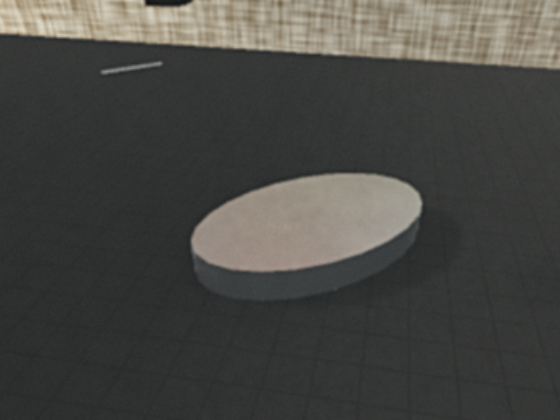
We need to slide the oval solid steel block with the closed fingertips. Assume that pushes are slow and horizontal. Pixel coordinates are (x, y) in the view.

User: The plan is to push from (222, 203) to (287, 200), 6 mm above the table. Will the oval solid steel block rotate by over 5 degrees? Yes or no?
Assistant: Yes
